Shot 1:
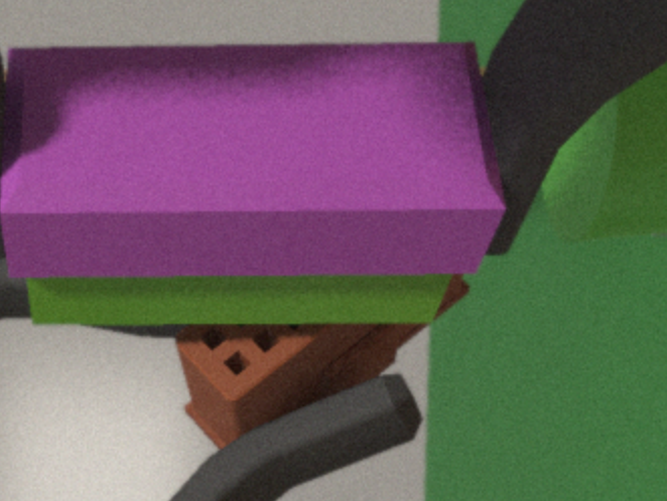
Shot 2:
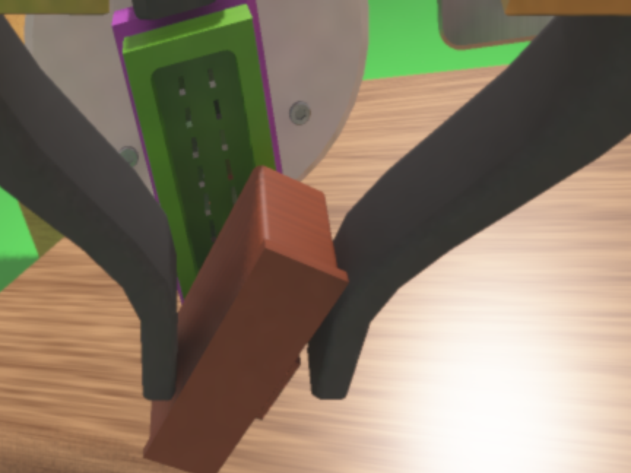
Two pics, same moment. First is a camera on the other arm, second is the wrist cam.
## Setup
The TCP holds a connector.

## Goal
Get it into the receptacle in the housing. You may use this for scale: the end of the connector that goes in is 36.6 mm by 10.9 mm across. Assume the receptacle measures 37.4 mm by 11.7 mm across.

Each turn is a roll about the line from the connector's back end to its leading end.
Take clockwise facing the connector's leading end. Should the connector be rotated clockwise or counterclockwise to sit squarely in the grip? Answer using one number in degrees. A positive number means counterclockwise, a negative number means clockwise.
-23

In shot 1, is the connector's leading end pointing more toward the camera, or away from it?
Toward

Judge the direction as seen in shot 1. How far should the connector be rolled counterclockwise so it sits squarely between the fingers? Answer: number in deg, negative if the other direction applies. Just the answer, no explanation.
-23

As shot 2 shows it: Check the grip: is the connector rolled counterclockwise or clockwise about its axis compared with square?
Clockwise

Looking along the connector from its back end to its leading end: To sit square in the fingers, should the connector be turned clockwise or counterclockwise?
Counterclockwise
